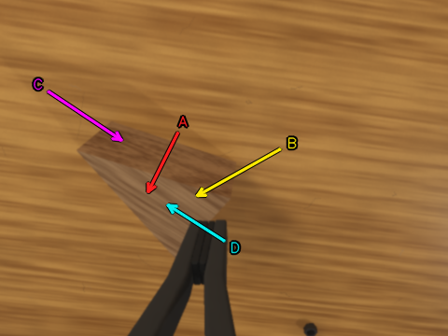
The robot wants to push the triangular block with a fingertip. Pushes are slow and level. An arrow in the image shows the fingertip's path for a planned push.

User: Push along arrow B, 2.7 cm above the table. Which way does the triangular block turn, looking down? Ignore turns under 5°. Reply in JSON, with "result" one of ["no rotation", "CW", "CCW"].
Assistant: {"result": "CW"}
